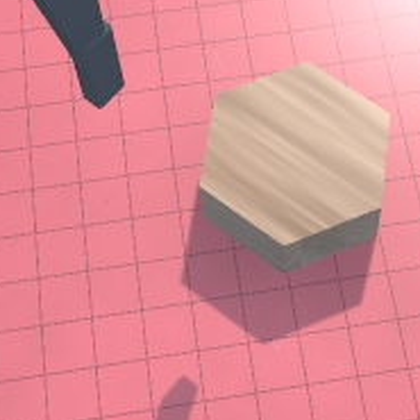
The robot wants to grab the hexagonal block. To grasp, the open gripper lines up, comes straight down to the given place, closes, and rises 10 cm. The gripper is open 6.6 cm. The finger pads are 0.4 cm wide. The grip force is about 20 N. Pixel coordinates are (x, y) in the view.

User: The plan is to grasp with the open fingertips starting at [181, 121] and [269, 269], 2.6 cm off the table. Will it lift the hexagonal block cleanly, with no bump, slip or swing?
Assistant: No
